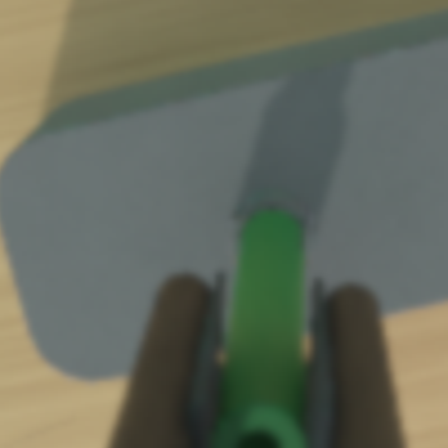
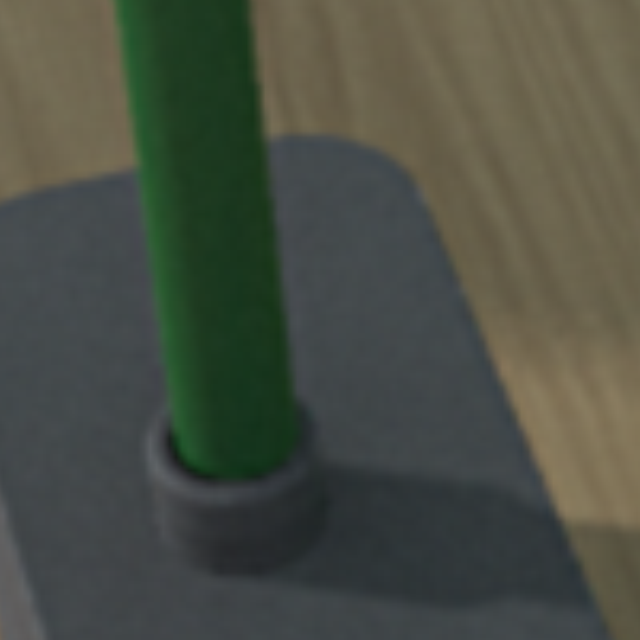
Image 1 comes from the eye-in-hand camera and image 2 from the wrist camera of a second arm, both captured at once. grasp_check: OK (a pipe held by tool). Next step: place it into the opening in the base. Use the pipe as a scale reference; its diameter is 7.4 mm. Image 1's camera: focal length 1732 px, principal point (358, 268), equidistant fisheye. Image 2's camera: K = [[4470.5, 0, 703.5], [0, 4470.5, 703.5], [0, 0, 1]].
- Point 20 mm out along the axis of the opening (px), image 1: (269, 280)
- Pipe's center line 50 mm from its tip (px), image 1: (265, 354)
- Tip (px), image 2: (237, 434)
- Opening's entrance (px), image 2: (233, 436)
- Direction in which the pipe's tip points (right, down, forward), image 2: [0.01, 0.66, 0.75]
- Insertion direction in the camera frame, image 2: [0.01, 0.66, 0.75]
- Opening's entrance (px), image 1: (272, 241)
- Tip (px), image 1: (272, 239)
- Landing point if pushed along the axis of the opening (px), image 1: (272, 239)
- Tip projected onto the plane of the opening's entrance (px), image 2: (237, 436)
